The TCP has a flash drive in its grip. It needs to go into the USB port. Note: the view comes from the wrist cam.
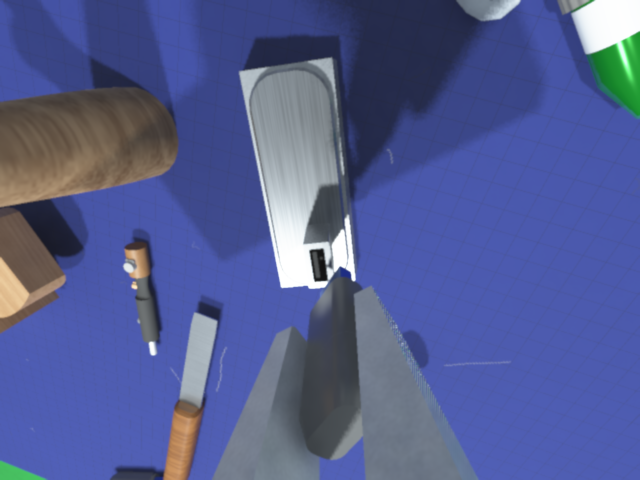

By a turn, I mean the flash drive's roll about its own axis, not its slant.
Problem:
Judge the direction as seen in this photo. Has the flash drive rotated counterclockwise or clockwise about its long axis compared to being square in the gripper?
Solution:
Counterclockwise
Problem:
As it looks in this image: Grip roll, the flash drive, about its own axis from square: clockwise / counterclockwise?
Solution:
Counterclockwise
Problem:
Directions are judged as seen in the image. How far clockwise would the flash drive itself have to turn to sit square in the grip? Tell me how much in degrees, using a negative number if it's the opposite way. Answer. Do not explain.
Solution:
+27
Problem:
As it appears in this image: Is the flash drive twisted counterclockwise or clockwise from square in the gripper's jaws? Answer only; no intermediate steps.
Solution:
Counterclockwise
